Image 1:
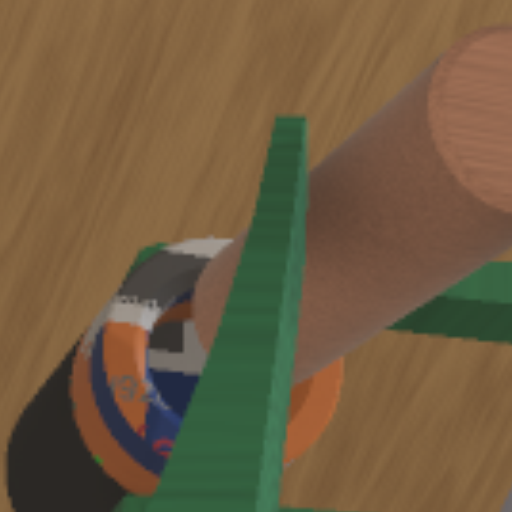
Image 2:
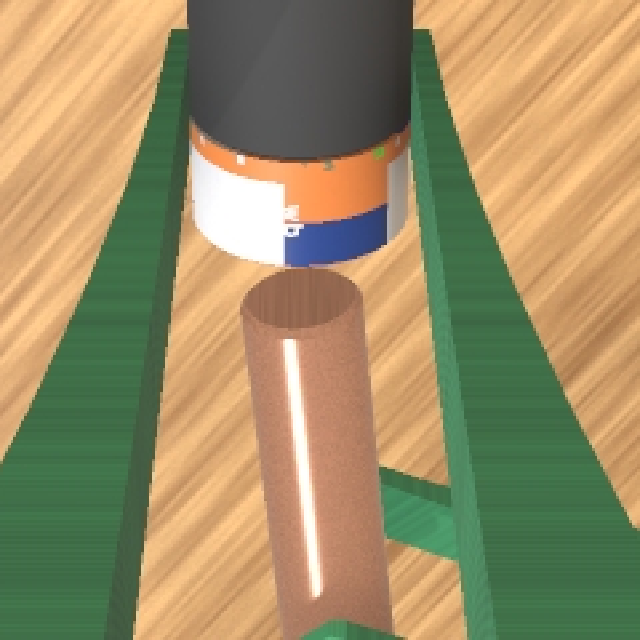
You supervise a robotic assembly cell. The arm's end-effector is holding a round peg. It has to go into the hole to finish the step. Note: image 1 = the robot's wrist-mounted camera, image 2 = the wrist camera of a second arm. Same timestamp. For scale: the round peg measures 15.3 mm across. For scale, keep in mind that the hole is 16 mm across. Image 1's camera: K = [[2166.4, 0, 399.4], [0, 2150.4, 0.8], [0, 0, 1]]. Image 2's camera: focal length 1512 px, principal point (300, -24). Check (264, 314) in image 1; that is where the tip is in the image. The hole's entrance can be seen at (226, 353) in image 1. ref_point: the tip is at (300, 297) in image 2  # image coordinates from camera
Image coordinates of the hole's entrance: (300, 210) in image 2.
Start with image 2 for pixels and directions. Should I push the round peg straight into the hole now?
Not yet. Tilt the round peg's back end 5° left, pivoting on its tip. Then guide it straight in.
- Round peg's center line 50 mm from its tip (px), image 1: (461, 164)
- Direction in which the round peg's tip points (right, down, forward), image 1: [-0.37, 0.36, 0.86]
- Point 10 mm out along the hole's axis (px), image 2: (300, 281)
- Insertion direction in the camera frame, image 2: [0.00, -0.93, -0.37]
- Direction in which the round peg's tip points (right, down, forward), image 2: [-0.09, -0.93, -0.37]
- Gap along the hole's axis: 12 mm
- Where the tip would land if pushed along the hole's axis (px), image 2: (300, 210)
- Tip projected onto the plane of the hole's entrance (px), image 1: (226, 353)
